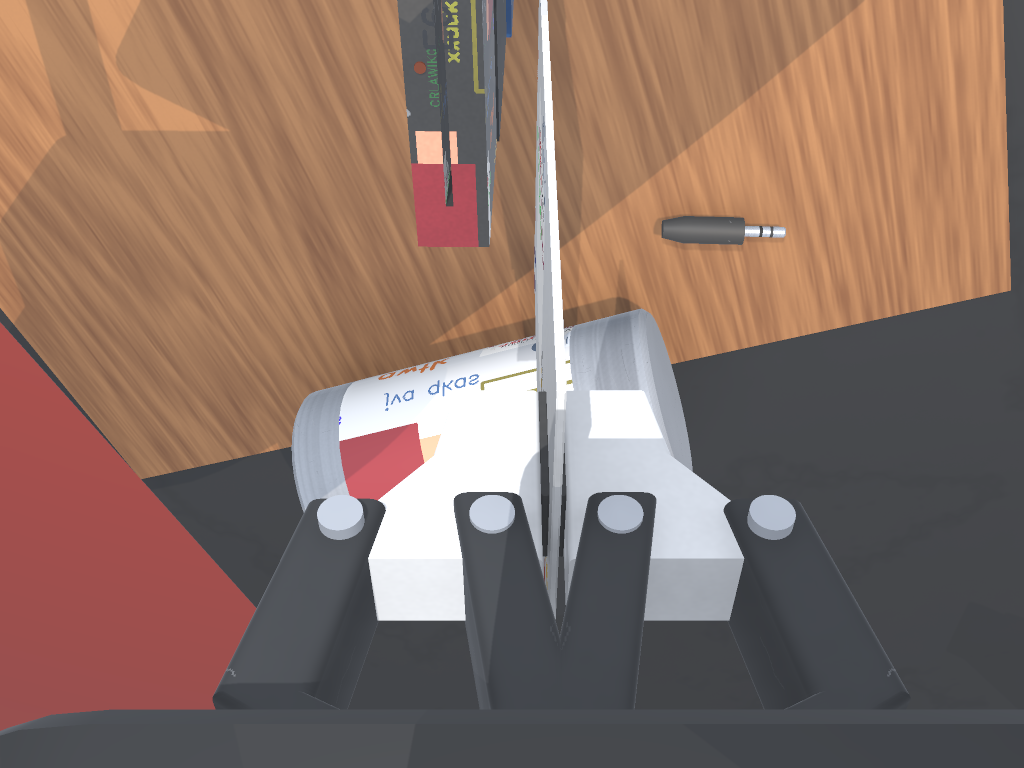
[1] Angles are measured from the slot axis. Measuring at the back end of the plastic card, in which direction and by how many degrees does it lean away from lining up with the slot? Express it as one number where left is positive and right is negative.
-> -2°

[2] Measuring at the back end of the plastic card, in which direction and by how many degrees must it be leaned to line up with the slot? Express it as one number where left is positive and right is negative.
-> +2°

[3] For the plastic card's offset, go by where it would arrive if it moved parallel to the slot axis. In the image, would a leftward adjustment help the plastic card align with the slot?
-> Yes

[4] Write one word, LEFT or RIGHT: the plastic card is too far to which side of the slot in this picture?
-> RIGHT

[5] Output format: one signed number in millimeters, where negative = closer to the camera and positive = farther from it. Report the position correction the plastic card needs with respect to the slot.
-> -4.6

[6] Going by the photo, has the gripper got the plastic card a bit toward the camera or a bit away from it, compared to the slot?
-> A bit away from the camera, 4.6 mm.

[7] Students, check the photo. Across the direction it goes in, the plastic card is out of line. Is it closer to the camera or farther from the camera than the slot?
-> Farther
